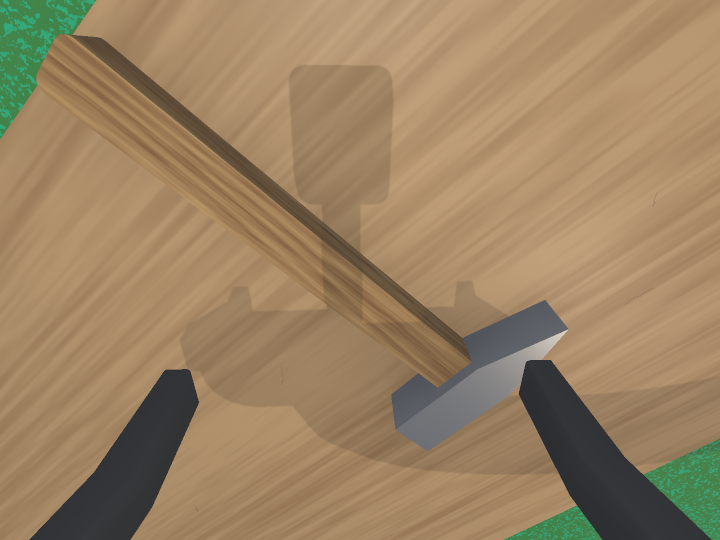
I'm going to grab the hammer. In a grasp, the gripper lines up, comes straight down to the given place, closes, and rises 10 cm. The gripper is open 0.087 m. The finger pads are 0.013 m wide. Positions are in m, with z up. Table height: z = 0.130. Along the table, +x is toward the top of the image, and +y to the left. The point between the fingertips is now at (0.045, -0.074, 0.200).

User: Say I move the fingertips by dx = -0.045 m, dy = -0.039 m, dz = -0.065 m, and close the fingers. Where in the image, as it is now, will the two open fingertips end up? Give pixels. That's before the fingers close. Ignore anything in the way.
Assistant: (347, 357) and (535, 352)

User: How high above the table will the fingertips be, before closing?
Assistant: 0.005 m

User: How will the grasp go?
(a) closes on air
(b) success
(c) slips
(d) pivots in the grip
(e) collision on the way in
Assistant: b

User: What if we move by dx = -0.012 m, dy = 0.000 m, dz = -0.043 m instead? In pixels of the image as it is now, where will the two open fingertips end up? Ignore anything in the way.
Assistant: (240, 329) and (473, 323)

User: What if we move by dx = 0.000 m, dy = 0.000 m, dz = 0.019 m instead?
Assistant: (165, 448) and (553, 437)

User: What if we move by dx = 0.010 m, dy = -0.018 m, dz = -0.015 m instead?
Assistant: (270, 322) and (570, 315)

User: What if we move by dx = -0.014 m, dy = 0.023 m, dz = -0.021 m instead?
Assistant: (152, 373) and (419, 366)
